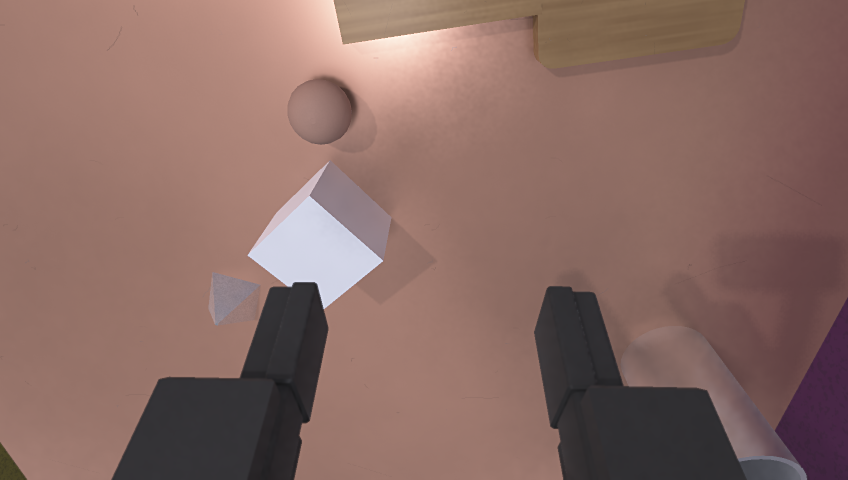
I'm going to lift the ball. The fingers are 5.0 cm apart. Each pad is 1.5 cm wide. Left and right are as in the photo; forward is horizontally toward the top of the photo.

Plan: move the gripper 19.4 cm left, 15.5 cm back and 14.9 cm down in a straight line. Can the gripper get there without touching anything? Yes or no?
Yes
